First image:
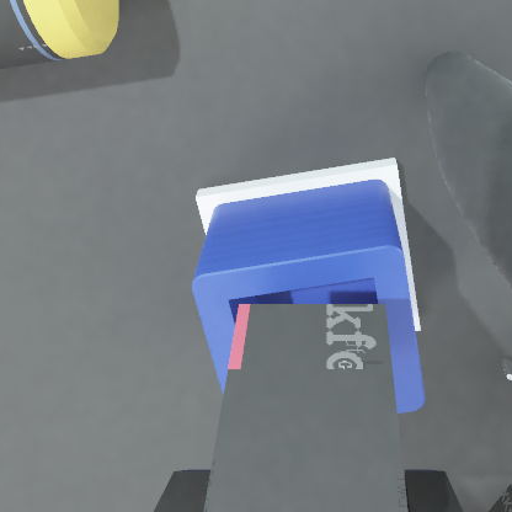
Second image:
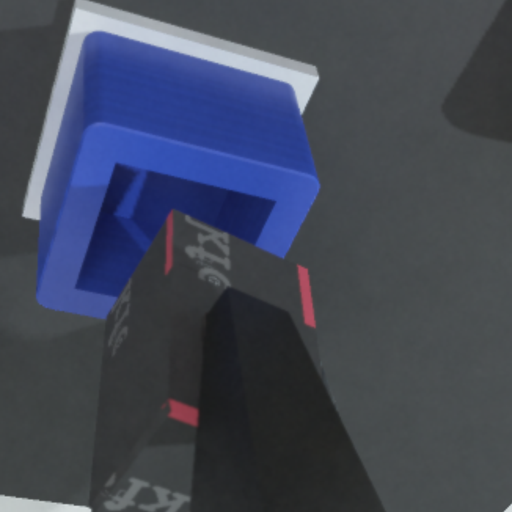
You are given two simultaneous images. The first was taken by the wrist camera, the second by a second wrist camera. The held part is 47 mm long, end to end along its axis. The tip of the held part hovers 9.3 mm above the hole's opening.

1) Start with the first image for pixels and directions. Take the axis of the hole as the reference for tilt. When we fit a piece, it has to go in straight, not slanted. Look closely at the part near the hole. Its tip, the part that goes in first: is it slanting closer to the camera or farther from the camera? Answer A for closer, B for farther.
A
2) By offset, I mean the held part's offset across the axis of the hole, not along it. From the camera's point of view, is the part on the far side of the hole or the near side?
The near side
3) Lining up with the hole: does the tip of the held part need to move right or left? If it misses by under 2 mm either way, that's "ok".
ok
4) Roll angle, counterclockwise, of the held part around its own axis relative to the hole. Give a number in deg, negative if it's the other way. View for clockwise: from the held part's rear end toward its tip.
-9.5
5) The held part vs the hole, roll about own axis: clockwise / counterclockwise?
clockwise
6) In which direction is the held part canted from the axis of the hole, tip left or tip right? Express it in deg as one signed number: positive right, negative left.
+1.1
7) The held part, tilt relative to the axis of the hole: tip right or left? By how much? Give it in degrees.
1.1 deg right
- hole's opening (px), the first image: [313, 347]
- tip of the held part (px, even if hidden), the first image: [313, 353]
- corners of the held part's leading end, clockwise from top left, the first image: [245, 304], [379, 304], [375, 399], [252, 399]
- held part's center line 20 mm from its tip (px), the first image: [310, 441]
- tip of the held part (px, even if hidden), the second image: [204, 290]
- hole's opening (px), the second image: [171, 246]
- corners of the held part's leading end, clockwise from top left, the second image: [175, 211], [299, 267], [229, 358], [113, 311]
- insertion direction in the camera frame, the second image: [-0.07, -0.76, 0.65]
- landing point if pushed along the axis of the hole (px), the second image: [200, 256]
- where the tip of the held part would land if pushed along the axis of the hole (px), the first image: [313, 323]
